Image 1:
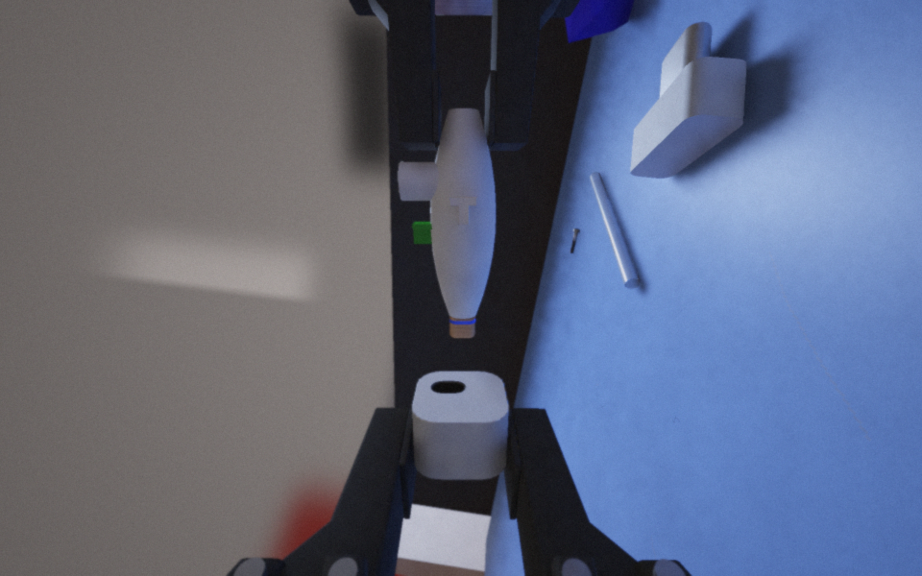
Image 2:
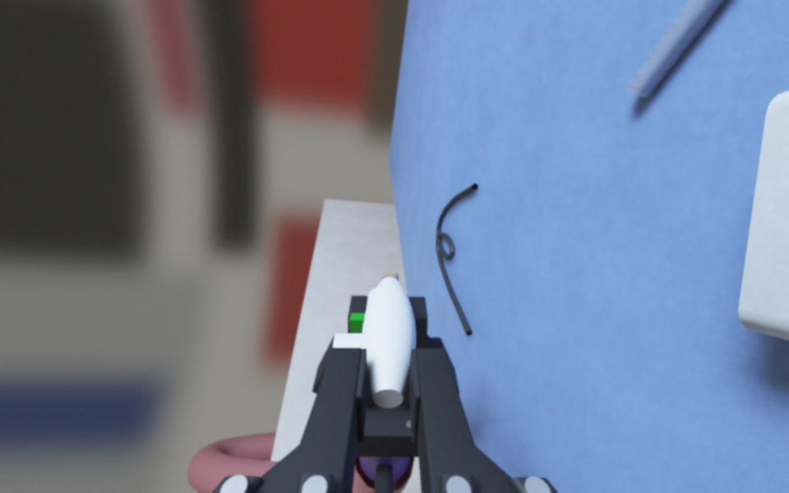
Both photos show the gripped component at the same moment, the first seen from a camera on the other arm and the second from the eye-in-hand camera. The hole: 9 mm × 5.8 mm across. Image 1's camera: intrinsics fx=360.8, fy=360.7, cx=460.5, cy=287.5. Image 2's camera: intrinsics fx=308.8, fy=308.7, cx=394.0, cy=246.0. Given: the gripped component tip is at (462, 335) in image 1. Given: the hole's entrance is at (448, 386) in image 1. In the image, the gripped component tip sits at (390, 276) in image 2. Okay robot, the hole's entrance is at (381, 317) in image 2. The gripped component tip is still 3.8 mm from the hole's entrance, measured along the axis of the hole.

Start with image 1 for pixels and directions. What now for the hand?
Move the gripped component 4.3 mm left and 28.1 mm to the near side. Then guide it straight in.
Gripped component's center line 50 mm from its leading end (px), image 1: (463, 186)
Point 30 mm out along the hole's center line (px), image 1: (447, 281)
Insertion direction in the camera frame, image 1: [0.00, 0.97, 0.26]
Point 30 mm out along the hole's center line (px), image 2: (379, 356)
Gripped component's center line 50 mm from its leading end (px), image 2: (388, 347)
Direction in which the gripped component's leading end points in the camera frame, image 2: [0.00, -0.43, 0.90]
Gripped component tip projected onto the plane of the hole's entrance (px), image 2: (390, 272)
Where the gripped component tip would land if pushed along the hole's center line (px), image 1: (462, 345)
